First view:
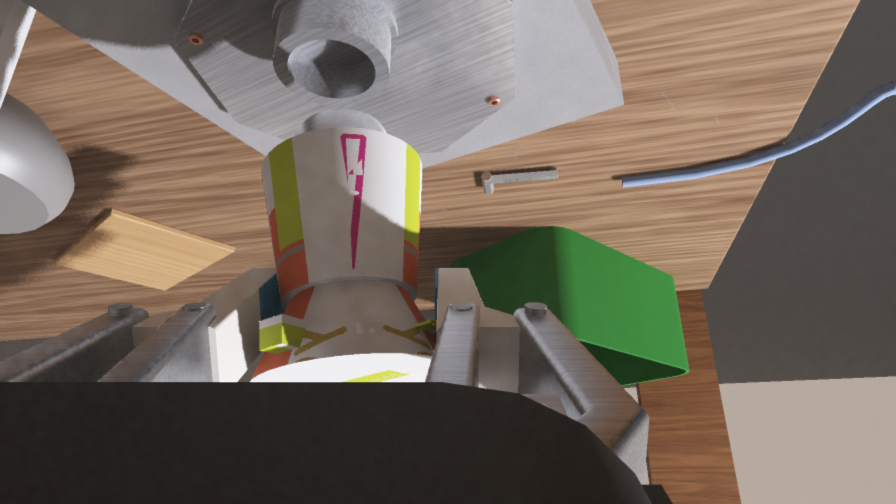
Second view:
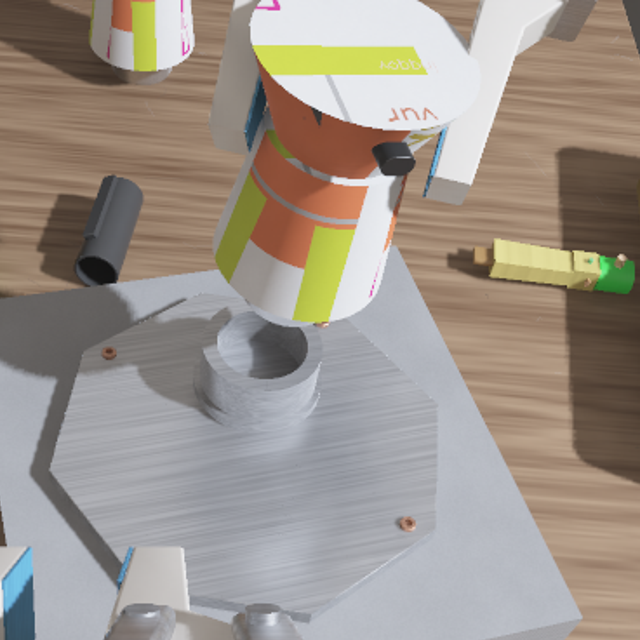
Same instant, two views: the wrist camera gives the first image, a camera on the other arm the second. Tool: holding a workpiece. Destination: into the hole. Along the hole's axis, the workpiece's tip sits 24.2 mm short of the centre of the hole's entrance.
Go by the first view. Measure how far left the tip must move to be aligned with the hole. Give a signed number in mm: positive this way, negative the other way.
4.6

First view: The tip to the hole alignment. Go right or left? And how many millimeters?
4.6 mm left
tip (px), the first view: (341,135)
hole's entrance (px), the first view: (332,70)
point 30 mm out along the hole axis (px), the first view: (324,150)
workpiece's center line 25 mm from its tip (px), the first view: (345,207)
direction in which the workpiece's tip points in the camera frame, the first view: [-0.11, -0.91, 0.40]
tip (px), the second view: (286,291)
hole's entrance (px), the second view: (262,344)
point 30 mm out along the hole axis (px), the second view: (274,270)
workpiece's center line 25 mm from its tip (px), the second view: (308,224)
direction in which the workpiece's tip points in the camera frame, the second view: [-0.17, 0.50, 0.85]
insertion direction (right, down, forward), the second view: [-0.06, 0.54, 0.84]
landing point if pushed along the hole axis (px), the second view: (276,349)
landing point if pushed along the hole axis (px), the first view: (346,72)

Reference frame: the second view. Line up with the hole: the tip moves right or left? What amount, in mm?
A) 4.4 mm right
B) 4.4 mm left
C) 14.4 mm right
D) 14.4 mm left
B

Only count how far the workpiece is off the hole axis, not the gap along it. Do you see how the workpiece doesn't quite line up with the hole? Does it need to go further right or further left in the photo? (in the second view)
It needs to go further left.
